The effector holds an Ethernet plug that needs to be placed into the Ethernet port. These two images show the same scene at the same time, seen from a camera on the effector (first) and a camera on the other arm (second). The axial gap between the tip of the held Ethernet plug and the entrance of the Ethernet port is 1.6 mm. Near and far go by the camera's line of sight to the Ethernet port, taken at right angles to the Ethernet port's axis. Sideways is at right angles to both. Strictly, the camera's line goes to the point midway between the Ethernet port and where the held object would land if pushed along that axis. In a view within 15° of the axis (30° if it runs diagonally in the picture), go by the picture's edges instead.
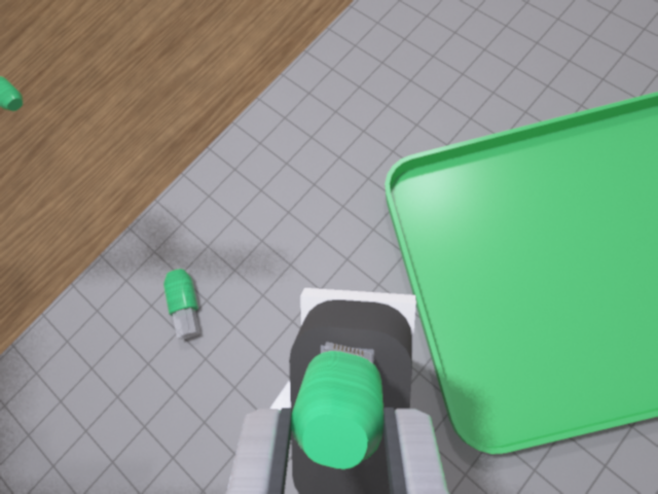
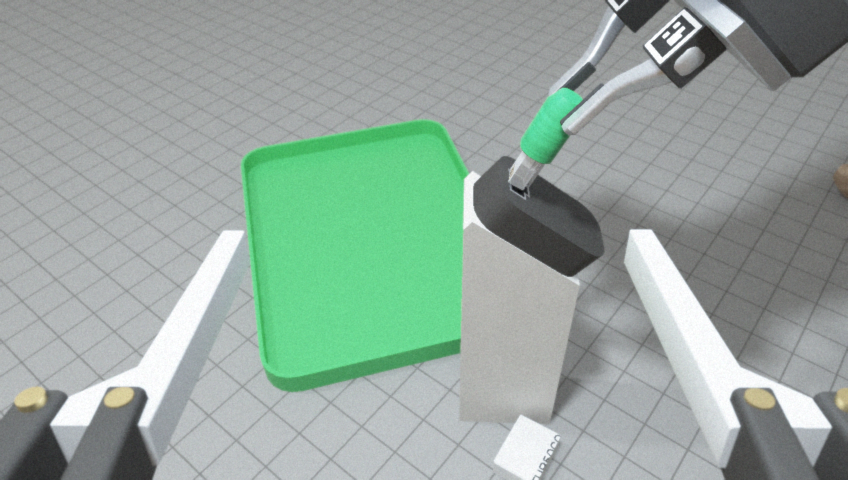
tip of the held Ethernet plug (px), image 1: (345, 359)
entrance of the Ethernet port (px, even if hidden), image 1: (346, 362)
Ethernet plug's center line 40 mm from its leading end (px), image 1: (335, 439)
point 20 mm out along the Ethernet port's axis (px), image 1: (335, 411)
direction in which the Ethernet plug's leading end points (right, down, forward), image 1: [0.06, -0.12, 0.99]
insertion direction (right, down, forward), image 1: [0.14, -0.32, 0.94]
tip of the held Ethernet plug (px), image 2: (516, 179)
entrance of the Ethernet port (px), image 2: (517, 184)
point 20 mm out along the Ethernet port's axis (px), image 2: (552, 152)
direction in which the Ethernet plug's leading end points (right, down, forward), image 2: [-0.41, 0.69, 0.60]
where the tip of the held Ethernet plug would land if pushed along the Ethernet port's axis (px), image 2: (513, 182)
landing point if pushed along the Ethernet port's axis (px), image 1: (346, 355)
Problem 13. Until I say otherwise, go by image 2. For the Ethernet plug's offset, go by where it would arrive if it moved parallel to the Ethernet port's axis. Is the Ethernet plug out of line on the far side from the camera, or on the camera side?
On the camera side, 1.0 mm.
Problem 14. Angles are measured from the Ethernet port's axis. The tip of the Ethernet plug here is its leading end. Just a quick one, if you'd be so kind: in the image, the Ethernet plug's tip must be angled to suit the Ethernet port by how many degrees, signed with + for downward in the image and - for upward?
-12°
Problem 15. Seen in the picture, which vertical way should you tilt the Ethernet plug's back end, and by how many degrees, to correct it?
Down, 12°
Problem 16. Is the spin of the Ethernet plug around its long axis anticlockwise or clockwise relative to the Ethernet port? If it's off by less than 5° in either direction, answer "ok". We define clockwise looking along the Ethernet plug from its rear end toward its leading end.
clockwise
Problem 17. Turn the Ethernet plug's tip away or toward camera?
toward
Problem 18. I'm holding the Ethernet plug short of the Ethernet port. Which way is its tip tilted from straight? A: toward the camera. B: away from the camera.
B
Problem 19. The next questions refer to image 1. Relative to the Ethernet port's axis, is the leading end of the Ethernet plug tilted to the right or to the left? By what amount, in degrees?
left, 2°
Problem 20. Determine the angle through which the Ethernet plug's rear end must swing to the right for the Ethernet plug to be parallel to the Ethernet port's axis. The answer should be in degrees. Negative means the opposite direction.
-2
